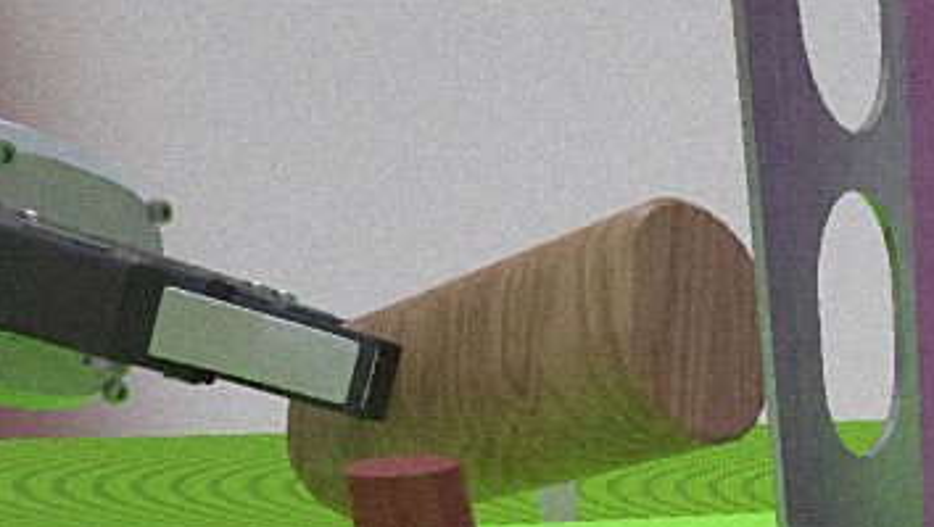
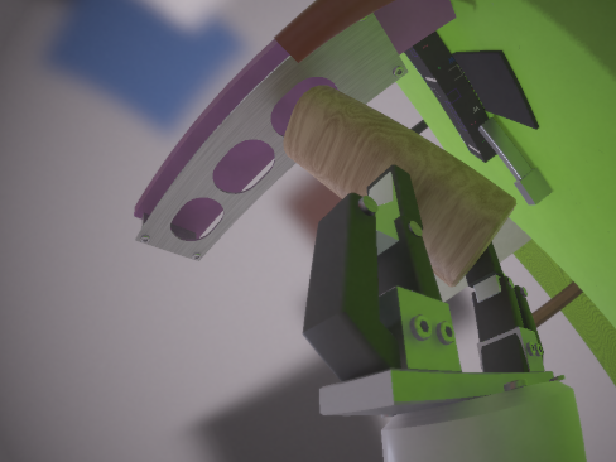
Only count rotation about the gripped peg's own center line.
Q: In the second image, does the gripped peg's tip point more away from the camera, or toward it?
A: away
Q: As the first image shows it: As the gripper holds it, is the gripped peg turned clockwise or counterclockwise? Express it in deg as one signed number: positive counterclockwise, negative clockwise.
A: -16.0
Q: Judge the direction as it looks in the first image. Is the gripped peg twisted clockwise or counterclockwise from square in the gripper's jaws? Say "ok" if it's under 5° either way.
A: clockwise
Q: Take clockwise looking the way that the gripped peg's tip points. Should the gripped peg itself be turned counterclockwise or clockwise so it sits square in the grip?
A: clockwise
